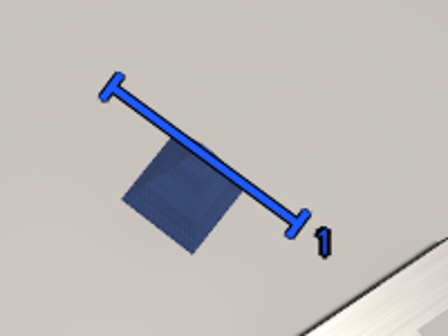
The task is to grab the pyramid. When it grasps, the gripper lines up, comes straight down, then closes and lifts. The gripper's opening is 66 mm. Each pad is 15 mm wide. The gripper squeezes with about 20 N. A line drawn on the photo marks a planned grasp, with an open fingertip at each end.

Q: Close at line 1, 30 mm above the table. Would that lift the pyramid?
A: Yes.
